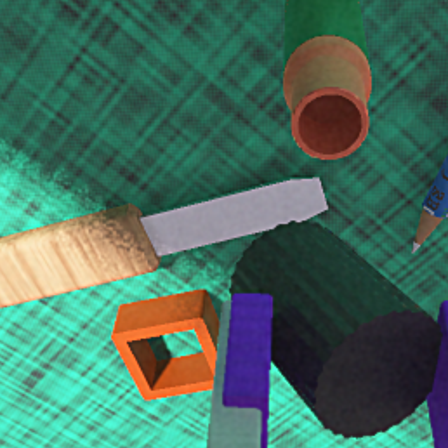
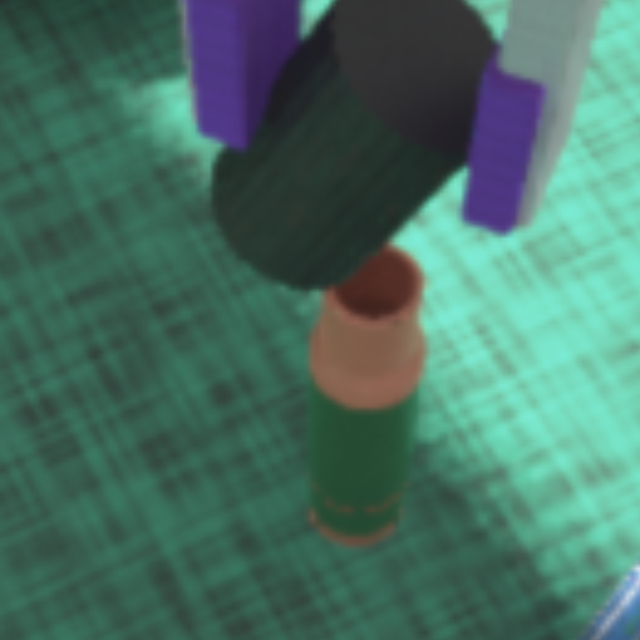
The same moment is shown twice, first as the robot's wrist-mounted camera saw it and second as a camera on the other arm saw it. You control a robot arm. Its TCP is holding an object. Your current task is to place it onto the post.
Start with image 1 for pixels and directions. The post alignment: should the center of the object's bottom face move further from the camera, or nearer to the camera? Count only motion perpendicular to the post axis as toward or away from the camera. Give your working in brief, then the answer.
Image 1: leading end at (288, 280), post at (329, 125)
Image 2: leading end at (290, 209), post at (373, 282)
Let g be the gap along the axis, d the offset away from image 1's camera, and s the offset to the right in image 1
s ≈ -7.6 mm
In image 1 it looks 23.2 mm out along the axis: 0.44 g + 0.9 d + 0.05 s = 23.2
In image 2 it looks 7.4 mm out along the axis: 0.56 g - 0.81 d - 0.18 s = 7.4
Solving: g = 28.5 mm, d = 12.3 mm
Answer: nearer

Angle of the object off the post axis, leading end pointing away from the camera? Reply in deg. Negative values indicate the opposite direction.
+6

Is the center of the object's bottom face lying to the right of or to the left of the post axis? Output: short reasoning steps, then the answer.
Leading end at (288, 280), post at (329, 125)
Gap along the axis ≈ 28.6 mm
Pushed straight on, it lands at (289, 188)
Its miss has a component of 42.0 px to the left
Scale that way ≈ 5.5 px/mm
Offset = 42.0 / 5.5 = 7.6 mm
Answer: left

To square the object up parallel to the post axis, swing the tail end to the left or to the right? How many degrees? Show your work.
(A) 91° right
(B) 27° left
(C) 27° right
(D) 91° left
Leading end at (288, 280)
20 mm back along its center line: (349, 343)
If it were straight, that would be at (287, 364)
The difference has a component of 63.0 px to the right
At about 7.0 px/mm, that's 63.0 / 7.0 = 9.0 mm
Its tail end leans asin(9.0 / 20) = 27° that way, so its leading end points to the left
Answer: B
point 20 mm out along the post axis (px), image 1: (333, 183)
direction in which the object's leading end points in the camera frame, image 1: [-0.42, -0.54, 0.73]
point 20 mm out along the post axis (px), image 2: (381, 187)
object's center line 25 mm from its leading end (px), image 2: (403, 81)
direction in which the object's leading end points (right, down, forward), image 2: [-0.43, 0.24, 0.87]
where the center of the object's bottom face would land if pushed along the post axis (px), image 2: (291, 343)

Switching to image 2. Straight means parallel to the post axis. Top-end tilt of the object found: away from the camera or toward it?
The top end is tilted 2° toward the camera.

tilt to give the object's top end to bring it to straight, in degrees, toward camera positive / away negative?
-2°
